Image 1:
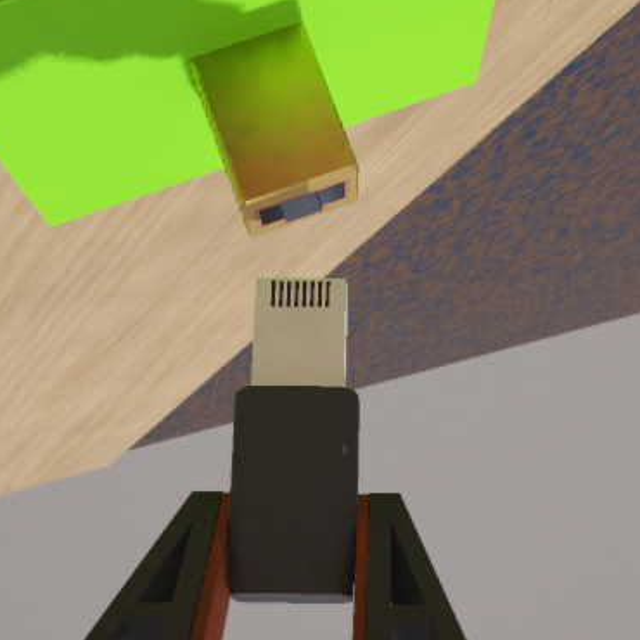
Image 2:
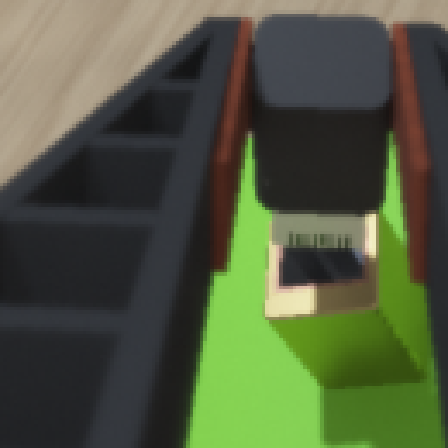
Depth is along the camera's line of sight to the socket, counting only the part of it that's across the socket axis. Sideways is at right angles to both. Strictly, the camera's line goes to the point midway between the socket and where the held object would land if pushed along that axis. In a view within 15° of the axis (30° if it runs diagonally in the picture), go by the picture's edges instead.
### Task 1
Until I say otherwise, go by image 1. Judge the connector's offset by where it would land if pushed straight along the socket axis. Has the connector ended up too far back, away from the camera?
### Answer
No
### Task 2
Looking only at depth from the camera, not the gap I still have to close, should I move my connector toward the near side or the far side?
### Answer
Toward the far side.
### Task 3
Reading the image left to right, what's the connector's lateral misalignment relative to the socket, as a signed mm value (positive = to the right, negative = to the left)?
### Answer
-4 mm
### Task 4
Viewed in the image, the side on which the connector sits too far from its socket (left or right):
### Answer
Left
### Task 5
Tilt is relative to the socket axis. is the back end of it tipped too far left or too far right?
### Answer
left
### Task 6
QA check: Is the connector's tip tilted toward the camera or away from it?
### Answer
The tip is tilted 7° away from the camera.
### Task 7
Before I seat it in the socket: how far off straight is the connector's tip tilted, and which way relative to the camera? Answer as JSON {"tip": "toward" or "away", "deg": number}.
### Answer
{"tip": "away", "deg": 7}
